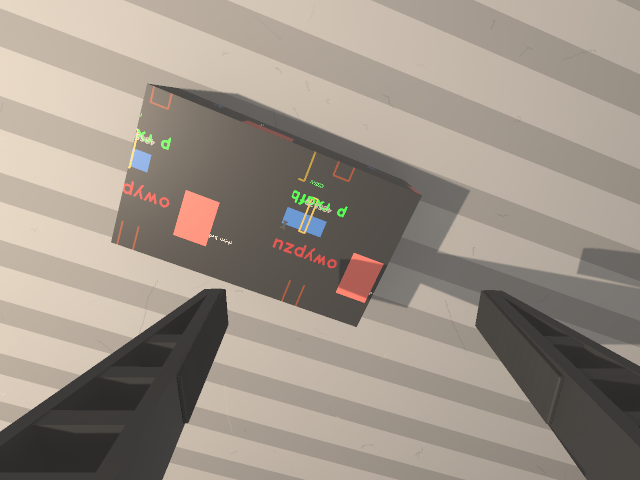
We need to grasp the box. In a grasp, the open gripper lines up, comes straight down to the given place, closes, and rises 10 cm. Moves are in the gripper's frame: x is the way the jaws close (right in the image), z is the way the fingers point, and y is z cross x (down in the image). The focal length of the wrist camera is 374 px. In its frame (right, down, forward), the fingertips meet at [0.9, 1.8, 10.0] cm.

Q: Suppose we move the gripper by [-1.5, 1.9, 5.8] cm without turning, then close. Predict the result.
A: It slips out as the fingers close.
